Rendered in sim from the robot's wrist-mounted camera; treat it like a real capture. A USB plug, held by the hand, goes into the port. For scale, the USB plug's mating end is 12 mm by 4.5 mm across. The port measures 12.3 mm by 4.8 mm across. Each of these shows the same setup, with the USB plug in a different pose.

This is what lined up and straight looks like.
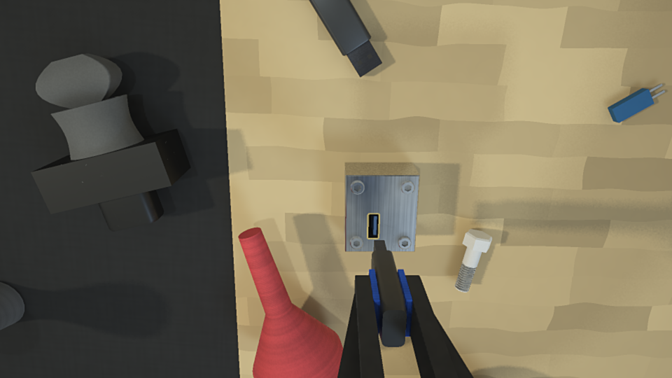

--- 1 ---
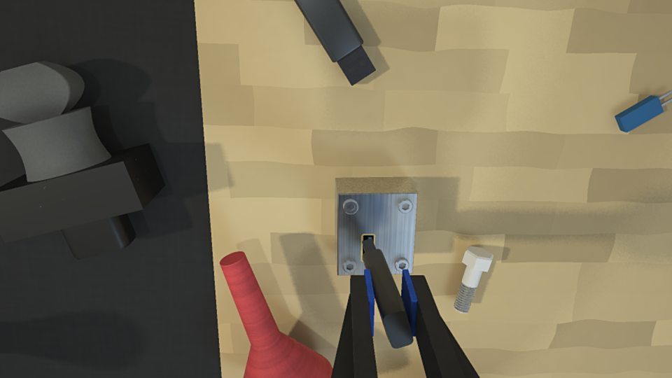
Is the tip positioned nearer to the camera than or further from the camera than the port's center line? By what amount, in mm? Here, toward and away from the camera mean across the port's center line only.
2.4 mm nearer
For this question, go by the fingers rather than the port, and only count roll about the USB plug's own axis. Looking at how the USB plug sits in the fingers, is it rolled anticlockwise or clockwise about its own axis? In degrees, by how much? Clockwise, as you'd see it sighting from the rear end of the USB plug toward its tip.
16 degrees anticlockwise
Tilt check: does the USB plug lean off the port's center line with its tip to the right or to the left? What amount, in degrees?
3 degrees left
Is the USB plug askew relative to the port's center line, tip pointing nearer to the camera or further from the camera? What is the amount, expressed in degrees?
1 degree nearer
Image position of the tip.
(370, 251)
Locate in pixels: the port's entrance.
(368, 247)
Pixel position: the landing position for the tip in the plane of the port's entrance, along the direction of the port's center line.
(368, 242)
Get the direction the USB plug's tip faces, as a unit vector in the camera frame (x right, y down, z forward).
[-0.10, -0.35, 0.93]

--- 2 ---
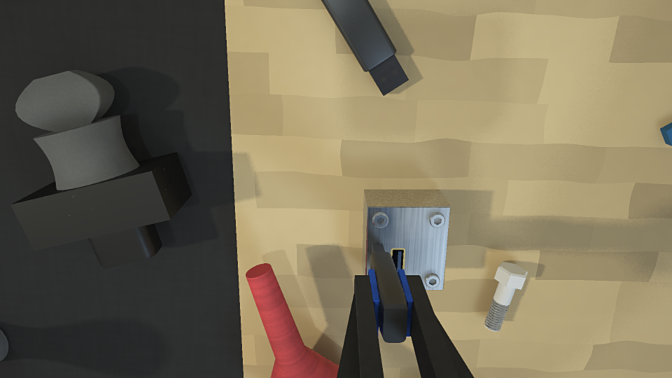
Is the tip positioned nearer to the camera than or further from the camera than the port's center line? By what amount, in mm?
4.9 mm nearer
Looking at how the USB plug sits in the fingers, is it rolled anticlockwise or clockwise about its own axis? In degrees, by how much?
0 degrees
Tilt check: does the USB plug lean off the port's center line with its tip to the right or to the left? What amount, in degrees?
2 degrees left
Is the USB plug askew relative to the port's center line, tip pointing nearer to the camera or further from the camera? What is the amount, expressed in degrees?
4 degrees further
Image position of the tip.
(377, 257)
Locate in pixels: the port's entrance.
(397, 262)
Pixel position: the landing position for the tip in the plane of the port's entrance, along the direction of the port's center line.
(376, 256)
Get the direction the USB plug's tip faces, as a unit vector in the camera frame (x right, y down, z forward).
[-0.02, -0.26, 0.97]

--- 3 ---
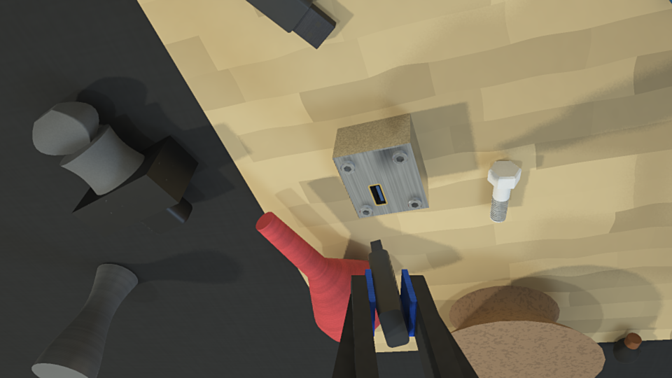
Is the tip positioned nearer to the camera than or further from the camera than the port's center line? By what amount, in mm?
5.4 mm further
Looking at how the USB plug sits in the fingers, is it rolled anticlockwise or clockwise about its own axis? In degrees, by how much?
17 degrees anticlockwise
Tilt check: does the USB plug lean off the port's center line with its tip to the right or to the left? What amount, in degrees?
7 degrees left
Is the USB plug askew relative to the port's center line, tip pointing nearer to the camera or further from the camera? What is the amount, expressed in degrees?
25 degrees further
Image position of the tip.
(378, 252)
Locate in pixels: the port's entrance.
(378, 194)
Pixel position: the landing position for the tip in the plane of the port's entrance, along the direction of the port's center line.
(381, 203)
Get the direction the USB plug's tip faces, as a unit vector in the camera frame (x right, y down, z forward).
[0.00, -0.33, 0.94]

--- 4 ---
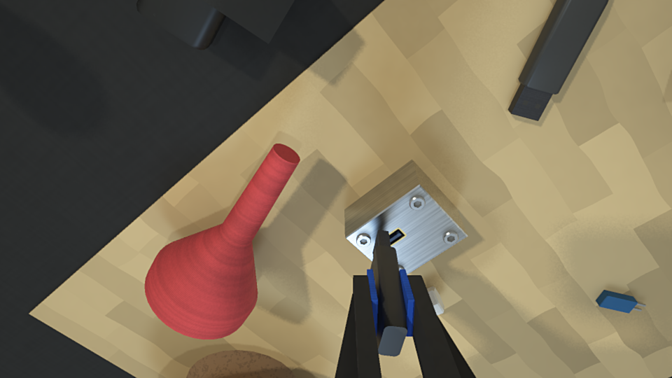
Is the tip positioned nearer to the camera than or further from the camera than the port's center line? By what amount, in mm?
2.4 mm nearer
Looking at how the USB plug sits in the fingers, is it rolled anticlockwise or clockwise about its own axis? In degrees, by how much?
9 degrees clockwise
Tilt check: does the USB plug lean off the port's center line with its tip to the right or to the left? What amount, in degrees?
0 degrees
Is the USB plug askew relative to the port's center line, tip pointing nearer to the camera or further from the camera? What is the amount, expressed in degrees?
1 degree further
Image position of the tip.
(380, 241)
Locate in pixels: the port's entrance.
(390, 239)
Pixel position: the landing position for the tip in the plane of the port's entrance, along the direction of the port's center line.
(379, 236)
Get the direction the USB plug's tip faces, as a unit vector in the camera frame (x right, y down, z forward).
[0.01, -0.51, 0.86]

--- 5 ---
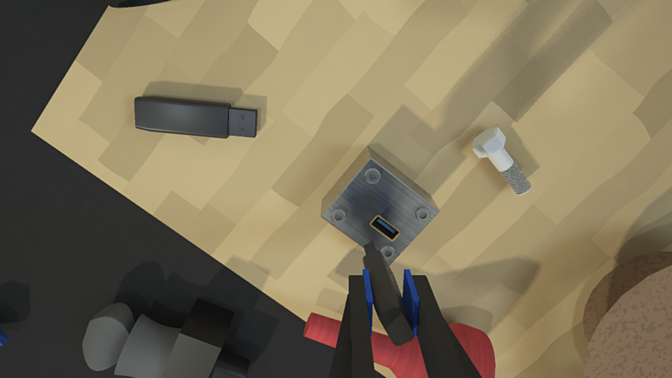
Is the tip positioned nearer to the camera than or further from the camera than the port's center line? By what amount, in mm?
5.9 mm further
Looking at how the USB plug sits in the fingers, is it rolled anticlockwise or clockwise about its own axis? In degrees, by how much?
28 degrees anticlockwise
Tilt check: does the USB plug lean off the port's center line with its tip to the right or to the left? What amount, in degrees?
3 degrees left
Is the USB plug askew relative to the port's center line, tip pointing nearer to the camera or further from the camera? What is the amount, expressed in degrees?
1 degree further
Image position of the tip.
(374, 254)
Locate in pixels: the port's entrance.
(385, 228)
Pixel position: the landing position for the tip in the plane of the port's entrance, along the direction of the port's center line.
(372, 243)
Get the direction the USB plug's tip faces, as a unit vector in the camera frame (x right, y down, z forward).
[-0.05, -0.30, 0.95]

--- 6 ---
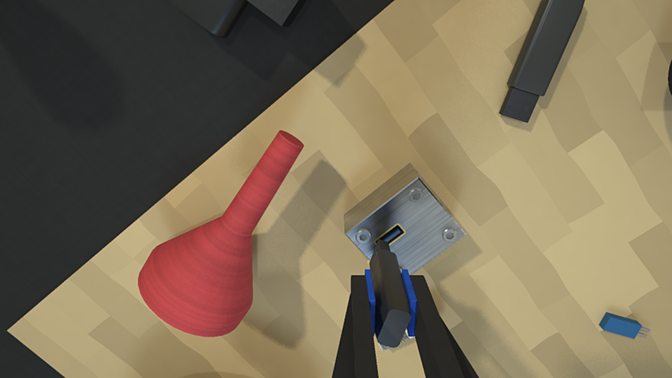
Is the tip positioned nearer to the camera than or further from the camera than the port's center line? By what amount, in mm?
4.0 mm further
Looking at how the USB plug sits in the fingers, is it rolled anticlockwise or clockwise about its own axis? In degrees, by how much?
18 degrees clockwise
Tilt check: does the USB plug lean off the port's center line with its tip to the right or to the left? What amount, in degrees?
0 degrees
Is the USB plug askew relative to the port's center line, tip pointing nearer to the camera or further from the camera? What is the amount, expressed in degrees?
0 degrees
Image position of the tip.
(378, 252)
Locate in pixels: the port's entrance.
(389, 237)
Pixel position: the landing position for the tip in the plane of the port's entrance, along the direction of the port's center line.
(377, 248)
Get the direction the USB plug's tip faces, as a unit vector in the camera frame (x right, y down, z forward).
[0.00, -0.33, 0.94]

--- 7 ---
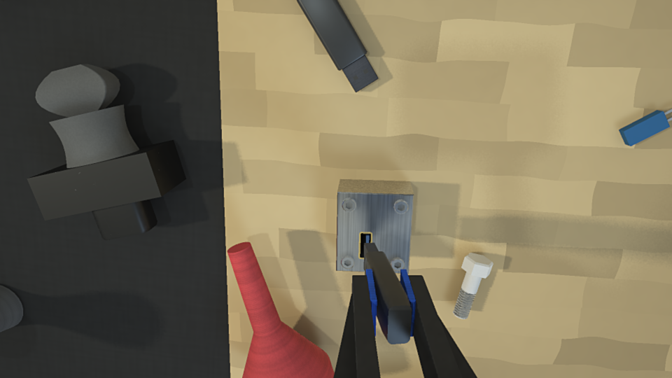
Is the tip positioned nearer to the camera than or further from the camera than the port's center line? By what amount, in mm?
3.6 mm nearer
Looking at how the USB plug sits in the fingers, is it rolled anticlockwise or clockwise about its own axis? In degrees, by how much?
0 degrees
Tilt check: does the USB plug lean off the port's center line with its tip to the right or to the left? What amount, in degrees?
10 degrees left
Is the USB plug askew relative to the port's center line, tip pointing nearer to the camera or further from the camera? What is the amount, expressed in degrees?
1 degree further
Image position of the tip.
(369, 255)
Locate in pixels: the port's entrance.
(365, 245)
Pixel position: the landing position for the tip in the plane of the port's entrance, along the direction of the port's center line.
(369, 238)
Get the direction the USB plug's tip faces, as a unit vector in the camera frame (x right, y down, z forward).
[-0.11, -0.28, 0.95]
